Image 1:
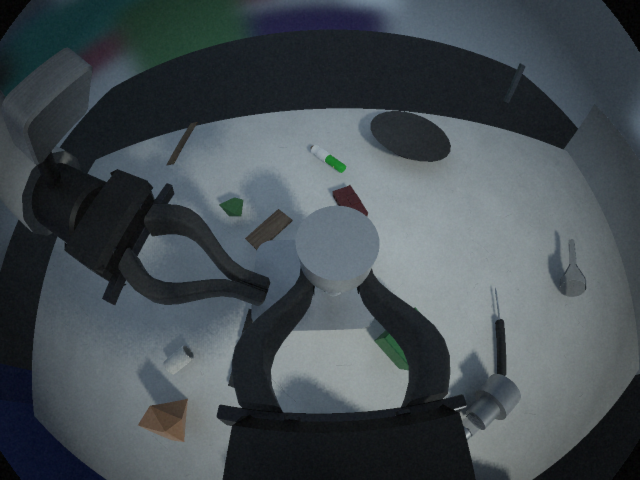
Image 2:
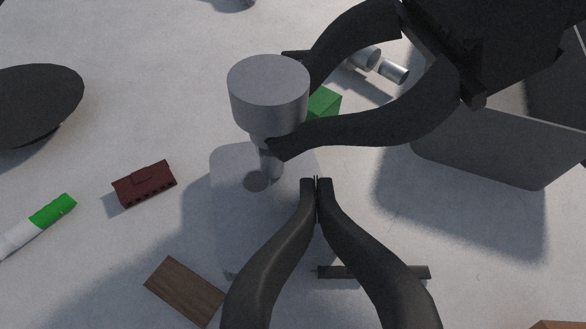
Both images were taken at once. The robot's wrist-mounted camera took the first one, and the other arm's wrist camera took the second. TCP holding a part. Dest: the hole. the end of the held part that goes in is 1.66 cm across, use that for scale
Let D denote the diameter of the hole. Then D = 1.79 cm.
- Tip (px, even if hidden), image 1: (333, 286)
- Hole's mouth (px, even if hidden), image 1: (325, 272)
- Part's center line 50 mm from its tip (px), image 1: (335, 262)
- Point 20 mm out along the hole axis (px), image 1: (325, 262)
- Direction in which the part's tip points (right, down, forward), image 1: [0.04, 0.44, 0.90]
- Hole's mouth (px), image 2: (256, 180)
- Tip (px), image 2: (272, 169)
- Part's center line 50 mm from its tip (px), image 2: (270, 118)
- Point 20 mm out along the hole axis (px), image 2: (254, 163)
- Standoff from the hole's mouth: 1.5 mm
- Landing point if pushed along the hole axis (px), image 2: (272, 171)
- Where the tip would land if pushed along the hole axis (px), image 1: (333, 286)
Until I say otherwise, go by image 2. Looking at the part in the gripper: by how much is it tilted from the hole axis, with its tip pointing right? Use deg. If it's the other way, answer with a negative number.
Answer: 0.0
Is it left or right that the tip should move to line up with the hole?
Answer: Left
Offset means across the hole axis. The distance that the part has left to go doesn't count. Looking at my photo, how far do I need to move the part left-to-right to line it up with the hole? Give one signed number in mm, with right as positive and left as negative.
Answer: -11.9 mm
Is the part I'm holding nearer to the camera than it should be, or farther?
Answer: It's farther than it should be.
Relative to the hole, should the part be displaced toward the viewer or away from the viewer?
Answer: Toward the viewer
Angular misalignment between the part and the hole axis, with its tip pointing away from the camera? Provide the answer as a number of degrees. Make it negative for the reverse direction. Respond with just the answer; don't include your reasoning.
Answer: 0.0
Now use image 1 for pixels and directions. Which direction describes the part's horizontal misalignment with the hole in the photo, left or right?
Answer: Right
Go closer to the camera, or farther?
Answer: Farther.
